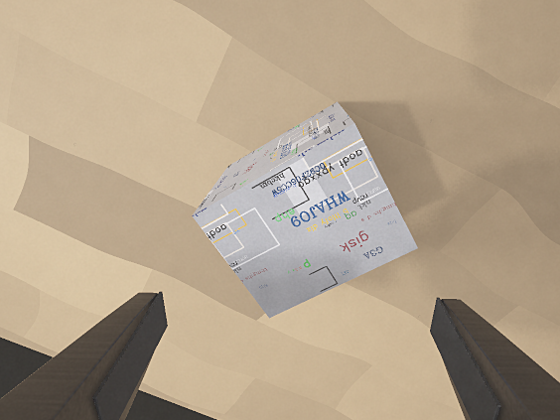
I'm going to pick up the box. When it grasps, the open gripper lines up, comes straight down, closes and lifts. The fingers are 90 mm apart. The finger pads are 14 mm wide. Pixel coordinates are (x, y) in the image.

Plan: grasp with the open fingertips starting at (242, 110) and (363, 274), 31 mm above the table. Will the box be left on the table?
No.
